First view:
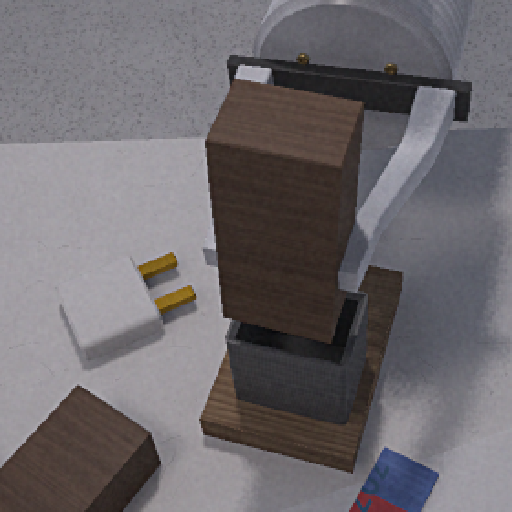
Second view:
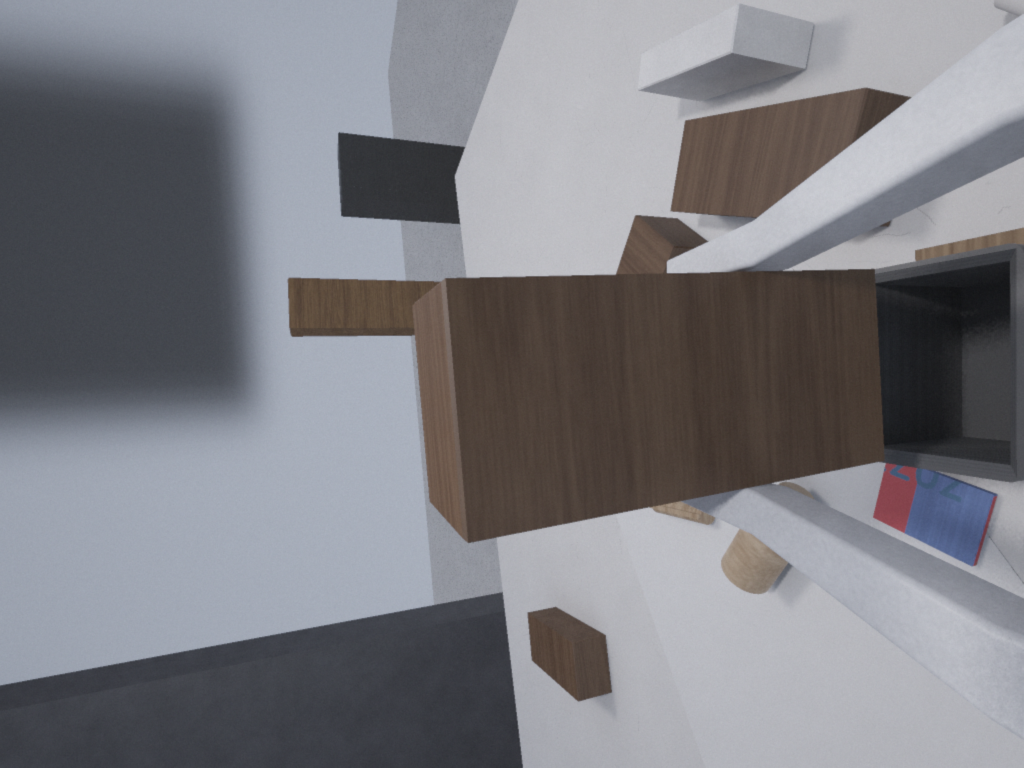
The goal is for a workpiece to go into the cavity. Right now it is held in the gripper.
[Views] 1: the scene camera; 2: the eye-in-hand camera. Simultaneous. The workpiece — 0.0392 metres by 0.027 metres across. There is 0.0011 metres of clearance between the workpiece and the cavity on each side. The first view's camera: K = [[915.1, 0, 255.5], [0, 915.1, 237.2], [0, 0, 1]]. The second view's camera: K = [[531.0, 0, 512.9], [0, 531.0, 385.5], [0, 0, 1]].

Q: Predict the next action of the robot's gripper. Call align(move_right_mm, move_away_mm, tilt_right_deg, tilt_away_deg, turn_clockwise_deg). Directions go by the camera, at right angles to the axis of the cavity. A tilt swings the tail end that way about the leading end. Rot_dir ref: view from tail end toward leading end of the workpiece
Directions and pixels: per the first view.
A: align(3.2, 7.7, -3, 1, 0)
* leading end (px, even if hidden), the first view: (287, 300)
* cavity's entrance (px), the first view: (297, 316)
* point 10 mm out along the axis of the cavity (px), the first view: (296, 301)
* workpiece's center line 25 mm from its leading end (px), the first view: (286, 258)
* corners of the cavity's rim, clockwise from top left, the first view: (257, 276), (359, 297), (340, 360), (233, 336)
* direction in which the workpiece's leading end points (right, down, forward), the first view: [0.03, 0.62, 0.78]
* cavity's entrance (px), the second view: (926, 365)
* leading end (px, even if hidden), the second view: (822, 366)
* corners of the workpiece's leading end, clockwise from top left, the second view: (772, 291), (874, 272), (883, 457), (781, 443)
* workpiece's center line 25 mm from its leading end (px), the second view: (735, 375)
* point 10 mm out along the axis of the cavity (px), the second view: (896, 366)
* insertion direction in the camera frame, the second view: [0.94, -0.04, 0.34]
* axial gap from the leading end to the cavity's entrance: 21.9 mm
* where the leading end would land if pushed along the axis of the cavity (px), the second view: (889, 364)
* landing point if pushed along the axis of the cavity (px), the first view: (290, 334)

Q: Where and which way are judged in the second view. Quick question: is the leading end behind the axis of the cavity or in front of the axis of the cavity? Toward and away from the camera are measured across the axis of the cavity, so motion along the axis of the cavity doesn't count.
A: behind
